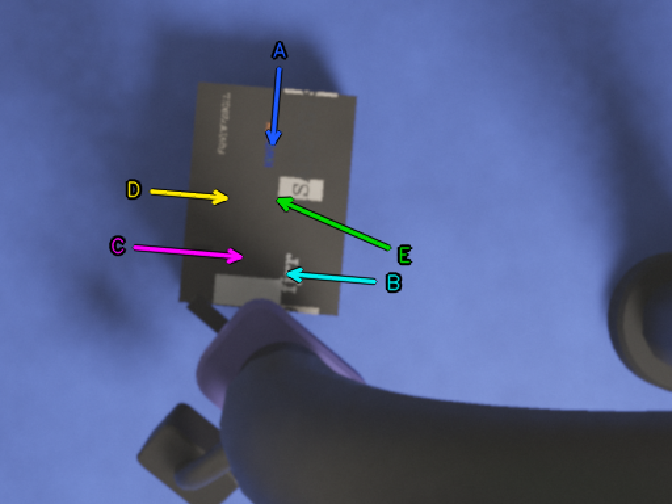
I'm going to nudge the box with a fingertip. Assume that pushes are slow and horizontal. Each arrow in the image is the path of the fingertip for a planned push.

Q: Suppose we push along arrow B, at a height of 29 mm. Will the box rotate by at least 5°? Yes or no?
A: Yes
